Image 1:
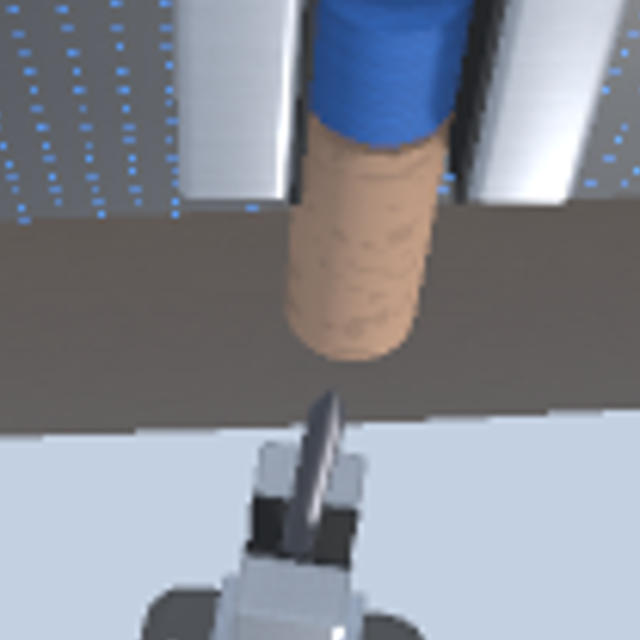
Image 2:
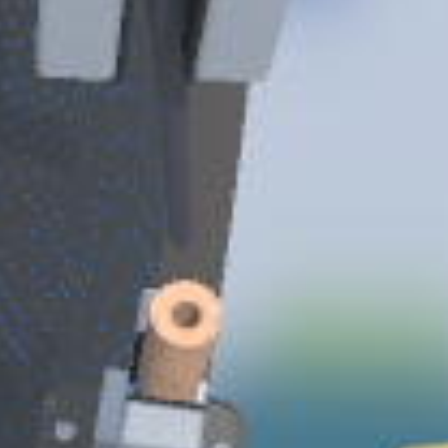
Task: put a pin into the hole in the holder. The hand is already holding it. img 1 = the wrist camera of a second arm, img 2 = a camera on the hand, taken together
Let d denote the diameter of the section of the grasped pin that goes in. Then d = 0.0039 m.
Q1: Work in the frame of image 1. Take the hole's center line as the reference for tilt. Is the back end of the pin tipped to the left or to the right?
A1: left
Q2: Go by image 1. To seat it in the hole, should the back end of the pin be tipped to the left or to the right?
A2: right
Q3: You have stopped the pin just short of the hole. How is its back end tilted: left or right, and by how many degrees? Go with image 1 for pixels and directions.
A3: Left, 2°
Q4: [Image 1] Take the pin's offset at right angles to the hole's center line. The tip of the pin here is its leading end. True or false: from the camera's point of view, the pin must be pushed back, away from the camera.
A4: False
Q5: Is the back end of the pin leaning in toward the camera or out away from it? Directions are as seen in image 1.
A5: away
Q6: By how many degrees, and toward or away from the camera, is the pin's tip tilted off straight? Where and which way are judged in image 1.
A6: 8 degrees, toward the camera.
